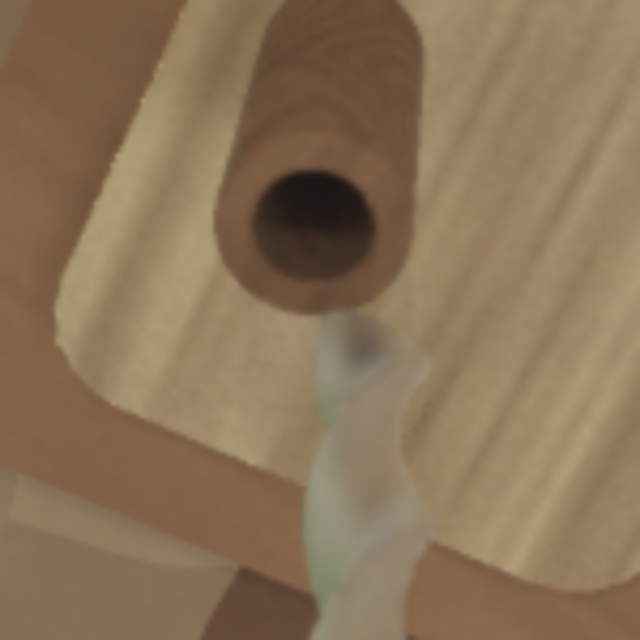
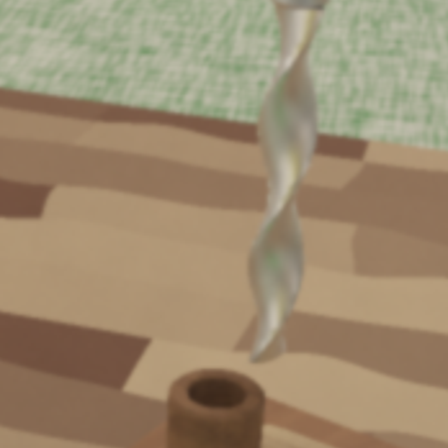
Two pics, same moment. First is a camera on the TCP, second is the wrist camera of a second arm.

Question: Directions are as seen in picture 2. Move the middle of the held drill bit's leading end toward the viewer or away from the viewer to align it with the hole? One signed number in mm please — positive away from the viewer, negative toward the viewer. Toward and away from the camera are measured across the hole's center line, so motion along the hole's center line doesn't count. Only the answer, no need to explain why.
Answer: -2.9
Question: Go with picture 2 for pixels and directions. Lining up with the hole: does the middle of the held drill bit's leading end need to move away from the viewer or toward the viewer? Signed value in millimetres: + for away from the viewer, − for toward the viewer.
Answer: -2.9
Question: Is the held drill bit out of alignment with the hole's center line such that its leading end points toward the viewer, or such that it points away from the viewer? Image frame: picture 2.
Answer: toward
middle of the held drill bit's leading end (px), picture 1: x=372, y=343
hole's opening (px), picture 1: x=312, y=228
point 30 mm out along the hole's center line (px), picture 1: x=261, y=523
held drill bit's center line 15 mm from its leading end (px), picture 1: x=371, y=488
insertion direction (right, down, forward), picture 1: [0.04, -0.36, 0.93]
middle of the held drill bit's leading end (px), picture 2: x=267, y=353
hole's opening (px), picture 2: x=217, y=391
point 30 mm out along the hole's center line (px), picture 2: x=233, y=135
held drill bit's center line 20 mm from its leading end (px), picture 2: x=282, y=183
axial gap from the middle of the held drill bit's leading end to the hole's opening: 3.6 mm
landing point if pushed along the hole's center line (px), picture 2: x=265, y=381
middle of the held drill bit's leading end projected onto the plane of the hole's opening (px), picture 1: x=375, y=313
